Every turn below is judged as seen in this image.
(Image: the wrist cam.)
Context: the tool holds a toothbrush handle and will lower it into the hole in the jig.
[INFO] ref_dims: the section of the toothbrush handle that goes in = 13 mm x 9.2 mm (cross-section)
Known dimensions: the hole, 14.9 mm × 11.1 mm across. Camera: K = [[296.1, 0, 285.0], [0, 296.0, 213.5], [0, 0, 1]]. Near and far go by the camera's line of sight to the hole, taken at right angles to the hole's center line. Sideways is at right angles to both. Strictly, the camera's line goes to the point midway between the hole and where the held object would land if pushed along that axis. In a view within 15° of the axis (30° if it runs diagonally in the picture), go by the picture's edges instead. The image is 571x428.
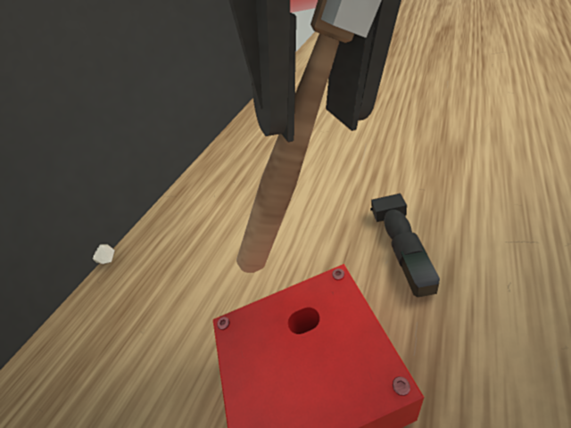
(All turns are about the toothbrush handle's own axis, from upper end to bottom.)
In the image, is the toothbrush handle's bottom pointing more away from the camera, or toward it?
Away
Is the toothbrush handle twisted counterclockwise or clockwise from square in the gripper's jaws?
Clockwise
